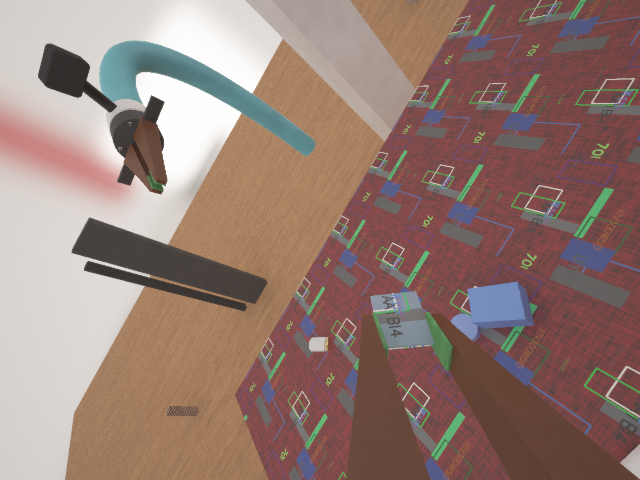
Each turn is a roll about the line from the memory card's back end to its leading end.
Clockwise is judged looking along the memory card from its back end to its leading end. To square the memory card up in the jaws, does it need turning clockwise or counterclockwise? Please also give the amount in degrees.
Clockwise, 8.0°
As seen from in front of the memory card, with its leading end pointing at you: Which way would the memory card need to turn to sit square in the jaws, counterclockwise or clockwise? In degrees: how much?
Counterclockwise, 8.0°
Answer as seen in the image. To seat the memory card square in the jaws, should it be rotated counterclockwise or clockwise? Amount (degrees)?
Clockwise, 8.0°
